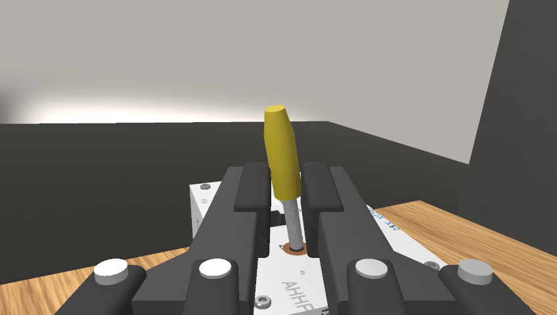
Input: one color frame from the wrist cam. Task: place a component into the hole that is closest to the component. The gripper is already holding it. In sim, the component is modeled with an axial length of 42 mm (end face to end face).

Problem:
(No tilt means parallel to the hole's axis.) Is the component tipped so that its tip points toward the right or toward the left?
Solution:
Its tip points toward the right.

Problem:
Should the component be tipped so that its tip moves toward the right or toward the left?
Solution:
Its tip should move toward the left.

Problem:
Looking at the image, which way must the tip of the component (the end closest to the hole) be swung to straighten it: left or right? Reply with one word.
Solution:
left

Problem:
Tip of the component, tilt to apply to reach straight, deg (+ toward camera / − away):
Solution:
8°

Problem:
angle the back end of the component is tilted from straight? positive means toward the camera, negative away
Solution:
+8°
